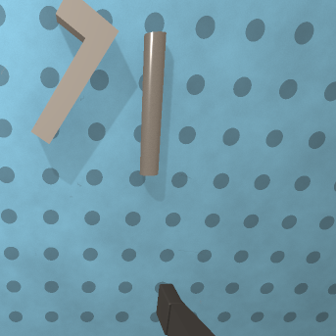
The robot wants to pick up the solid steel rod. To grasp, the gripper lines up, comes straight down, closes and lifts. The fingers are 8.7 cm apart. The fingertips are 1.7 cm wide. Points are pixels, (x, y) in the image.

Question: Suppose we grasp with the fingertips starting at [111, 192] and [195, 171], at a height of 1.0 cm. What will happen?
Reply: A finger catches its edge, and pushes it aside.
